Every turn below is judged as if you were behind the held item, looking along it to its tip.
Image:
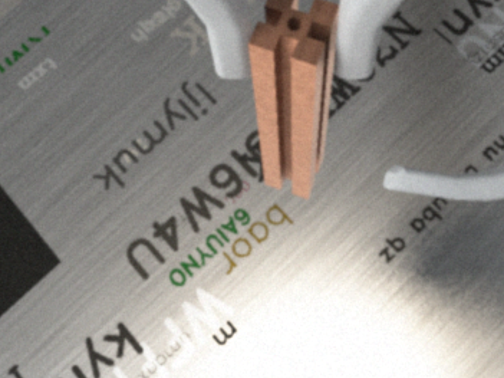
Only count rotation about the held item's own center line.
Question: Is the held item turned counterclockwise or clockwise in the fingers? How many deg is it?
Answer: 20° clockwise

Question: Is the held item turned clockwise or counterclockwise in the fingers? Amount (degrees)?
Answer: 20° clockwise
